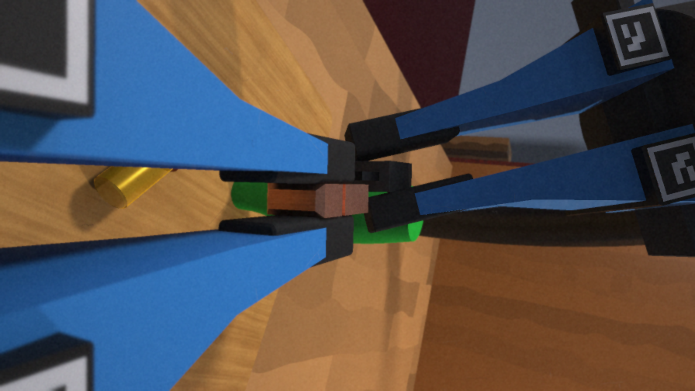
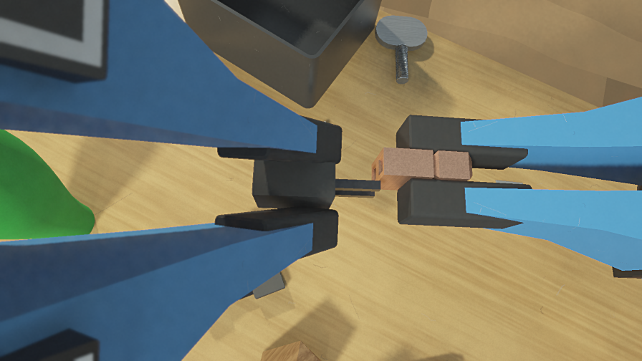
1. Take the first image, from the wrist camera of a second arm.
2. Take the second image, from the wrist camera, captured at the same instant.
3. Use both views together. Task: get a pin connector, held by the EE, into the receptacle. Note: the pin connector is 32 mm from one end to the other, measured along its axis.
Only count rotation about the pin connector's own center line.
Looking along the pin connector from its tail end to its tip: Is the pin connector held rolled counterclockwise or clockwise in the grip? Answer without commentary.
Counterclockwise
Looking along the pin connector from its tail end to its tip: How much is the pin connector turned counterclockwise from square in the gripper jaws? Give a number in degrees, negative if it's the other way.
16
